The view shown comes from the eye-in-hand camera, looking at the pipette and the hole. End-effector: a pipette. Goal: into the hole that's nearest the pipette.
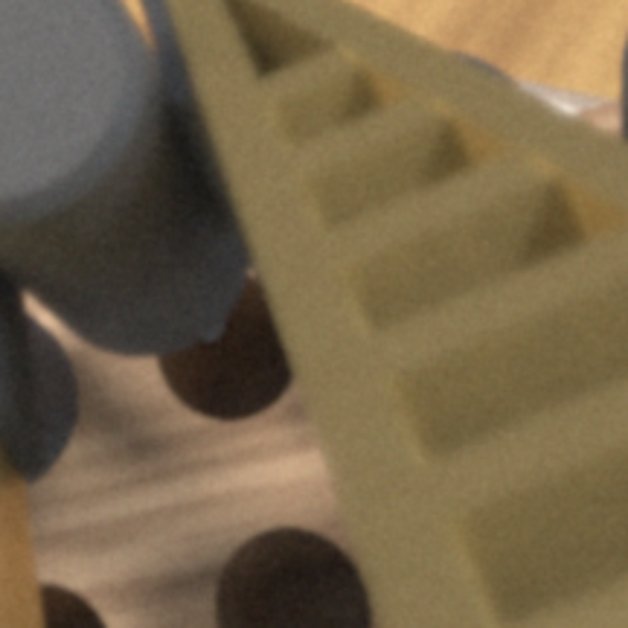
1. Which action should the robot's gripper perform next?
It's lined up and straight, so guide it straight in.
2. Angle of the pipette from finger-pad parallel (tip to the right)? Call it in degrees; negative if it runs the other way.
0
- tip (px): (209, 324)
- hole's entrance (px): (226, 344)
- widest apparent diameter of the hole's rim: 150 px
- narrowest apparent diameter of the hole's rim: 144 px
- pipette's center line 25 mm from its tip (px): (145, 248)
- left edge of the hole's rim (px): (155, 349)
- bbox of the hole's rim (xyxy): [155, 271, 299, 420]
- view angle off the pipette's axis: 15 degrees
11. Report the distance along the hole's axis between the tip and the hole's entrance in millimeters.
Hard to tell from nearly end-on: roughly 6 to 24 mm. A side view would help.
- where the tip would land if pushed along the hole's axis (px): (227, 345)
